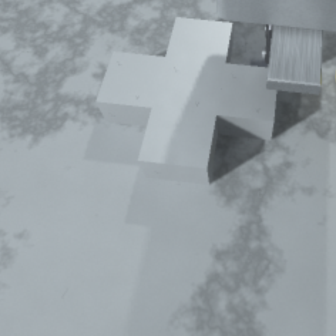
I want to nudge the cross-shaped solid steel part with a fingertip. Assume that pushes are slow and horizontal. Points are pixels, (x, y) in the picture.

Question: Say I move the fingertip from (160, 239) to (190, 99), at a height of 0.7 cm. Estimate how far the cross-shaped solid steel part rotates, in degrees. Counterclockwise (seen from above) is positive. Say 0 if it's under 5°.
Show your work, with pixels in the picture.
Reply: In the picture, it goes mostly up.
The center of mass is at (191, 95).
The push's line passes through the center of mass.
Pushing up, through the center of mass, slides it with almost no turn.
Answer: 0
